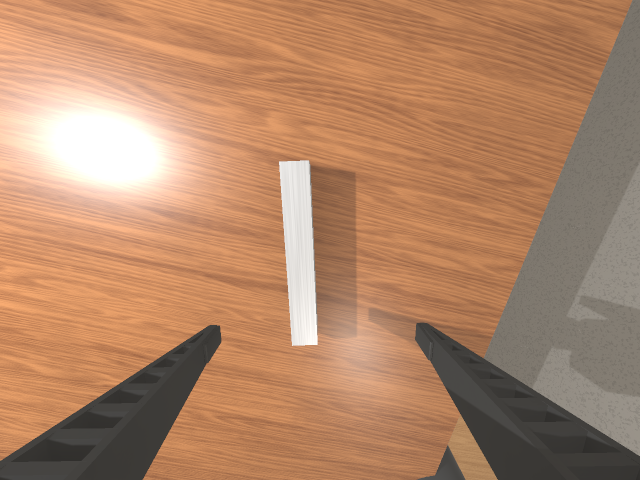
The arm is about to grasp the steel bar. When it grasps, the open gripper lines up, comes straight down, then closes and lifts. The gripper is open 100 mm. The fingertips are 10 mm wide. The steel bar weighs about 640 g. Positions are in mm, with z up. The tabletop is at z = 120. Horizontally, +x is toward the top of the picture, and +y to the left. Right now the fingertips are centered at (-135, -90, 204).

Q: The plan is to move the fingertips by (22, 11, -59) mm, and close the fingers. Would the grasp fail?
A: No.

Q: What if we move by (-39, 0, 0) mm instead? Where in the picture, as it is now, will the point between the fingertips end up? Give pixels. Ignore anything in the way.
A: (318, 396)

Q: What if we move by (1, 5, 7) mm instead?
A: (307, 338)
